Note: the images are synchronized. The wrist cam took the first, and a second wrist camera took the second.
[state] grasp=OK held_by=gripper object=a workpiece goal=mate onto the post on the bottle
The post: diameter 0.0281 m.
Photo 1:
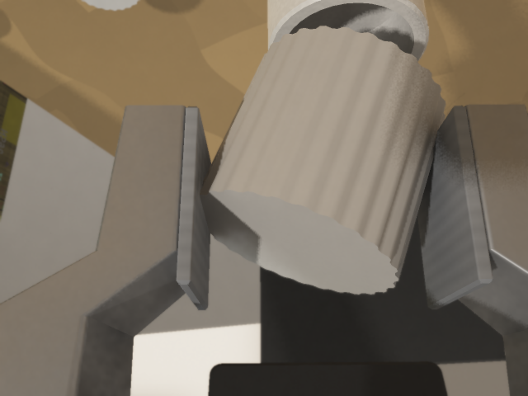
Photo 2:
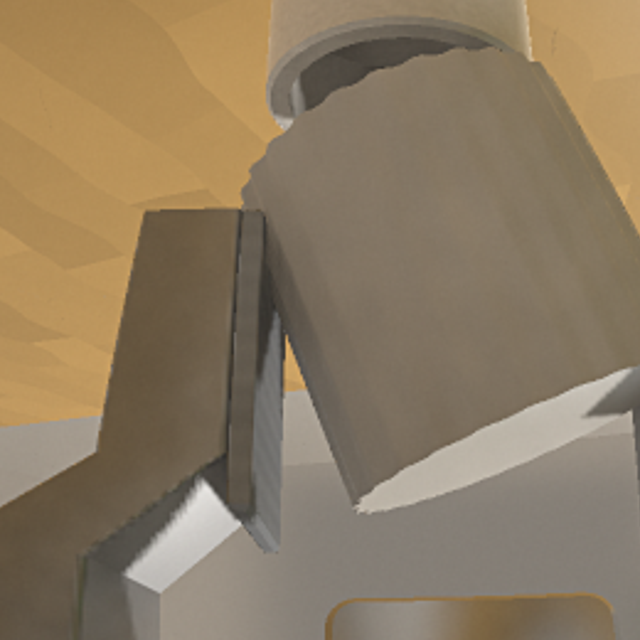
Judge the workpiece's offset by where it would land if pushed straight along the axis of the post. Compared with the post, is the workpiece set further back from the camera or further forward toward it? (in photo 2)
Further forward

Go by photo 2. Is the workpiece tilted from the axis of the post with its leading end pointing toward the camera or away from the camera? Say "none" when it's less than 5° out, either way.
none

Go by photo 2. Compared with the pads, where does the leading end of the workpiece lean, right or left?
Left
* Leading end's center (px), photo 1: [348, 98]
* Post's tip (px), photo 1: [347, 51]
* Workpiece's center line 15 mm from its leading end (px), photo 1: [321, 168]
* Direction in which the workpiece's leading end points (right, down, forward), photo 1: [0.36, -0.85, 0.39]
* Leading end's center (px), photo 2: [402, 158]
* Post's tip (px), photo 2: [400, 104]
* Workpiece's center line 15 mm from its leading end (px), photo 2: [464, 292]
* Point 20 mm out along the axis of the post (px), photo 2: [403, 281]
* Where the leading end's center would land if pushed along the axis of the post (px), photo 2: [400, 90]
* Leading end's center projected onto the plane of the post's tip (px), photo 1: [345, 61]

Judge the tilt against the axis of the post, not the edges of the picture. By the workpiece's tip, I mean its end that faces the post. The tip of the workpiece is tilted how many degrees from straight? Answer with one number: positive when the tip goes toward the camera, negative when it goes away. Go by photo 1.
-5°

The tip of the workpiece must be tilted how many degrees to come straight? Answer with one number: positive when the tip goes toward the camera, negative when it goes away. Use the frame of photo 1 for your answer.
+5°

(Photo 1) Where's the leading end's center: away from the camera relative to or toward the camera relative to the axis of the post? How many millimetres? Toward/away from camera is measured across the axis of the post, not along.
Away, 2.5 mm
